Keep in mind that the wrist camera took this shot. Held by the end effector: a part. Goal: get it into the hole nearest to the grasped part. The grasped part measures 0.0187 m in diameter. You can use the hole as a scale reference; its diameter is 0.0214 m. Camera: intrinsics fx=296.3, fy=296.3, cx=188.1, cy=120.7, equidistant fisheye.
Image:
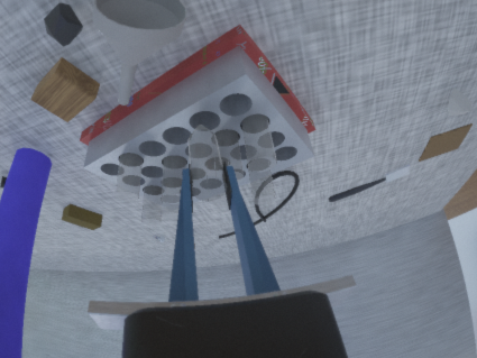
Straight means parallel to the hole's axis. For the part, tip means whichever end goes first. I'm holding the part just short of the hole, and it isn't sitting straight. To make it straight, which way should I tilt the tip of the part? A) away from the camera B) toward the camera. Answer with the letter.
B
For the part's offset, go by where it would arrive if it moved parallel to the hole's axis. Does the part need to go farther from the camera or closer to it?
Closer to the camera, by 4 mm.
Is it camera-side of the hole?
No.
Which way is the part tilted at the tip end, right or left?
Left
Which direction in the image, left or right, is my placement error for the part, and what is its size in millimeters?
Left, 3 mm
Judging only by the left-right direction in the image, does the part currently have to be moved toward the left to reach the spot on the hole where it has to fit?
No
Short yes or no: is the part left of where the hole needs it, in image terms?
Yes
